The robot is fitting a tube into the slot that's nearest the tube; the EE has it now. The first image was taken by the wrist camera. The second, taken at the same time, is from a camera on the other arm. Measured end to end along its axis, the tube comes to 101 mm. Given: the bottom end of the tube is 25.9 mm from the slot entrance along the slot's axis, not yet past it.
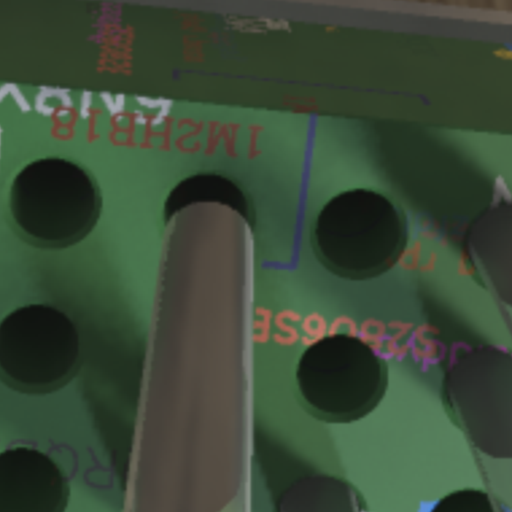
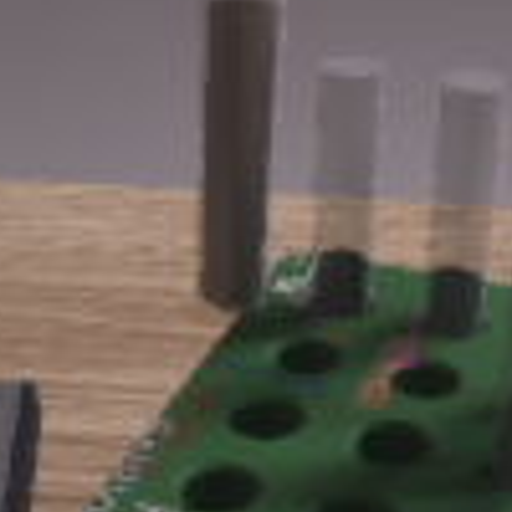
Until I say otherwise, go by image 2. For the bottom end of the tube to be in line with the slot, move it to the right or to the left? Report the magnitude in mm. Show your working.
Tip at (230, 298), slot at (264, 416)
Gap along the axis ≈ 25.9 mm
Pushed straight in, it lands at (230, 413)
Its miss has a component of 33.8 px to the left
Scale that way ≈ 4.96 px/mm
Offset = 33.8 / 4.96 = 6.8 mm
Answer: 6.8 mm right

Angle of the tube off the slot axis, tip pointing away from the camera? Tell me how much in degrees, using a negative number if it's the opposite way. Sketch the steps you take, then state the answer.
If it were straight, the tube would be seen about 63° from end-on
It's seen about 58° from end-on
Its rear end leans 63 - 58 = 5° nearer to the camera, so its tip points further from the camera
Answer: 5

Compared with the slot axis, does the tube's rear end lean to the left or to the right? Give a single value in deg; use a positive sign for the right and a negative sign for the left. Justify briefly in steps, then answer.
Tip at (230, 298)
50 mm back along its center line: (241, 46)
If it were straight, that would be at (231, 37)
The difference has a component of 10.8 px to the right
At about 5.9 px/mm, that's 10.8 / 5.9 = 1.8 mm
Its rear end leans asin(1.8 / 50) = 2° that way, so its tip points to the left
Answer: 2
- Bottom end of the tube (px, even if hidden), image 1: (207, 241)
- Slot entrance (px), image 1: (206, 217)
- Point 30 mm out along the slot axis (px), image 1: (213, 296)
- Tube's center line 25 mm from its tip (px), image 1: (201, 327)
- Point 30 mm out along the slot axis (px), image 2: (266, 282)
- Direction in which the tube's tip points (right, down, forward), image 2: [-0.04, 0.79, 0.62]
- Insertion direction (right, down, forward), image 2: [-0.01, 0.84, 0.55]
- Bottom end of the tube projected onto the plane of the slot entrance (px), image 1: (202, 178)
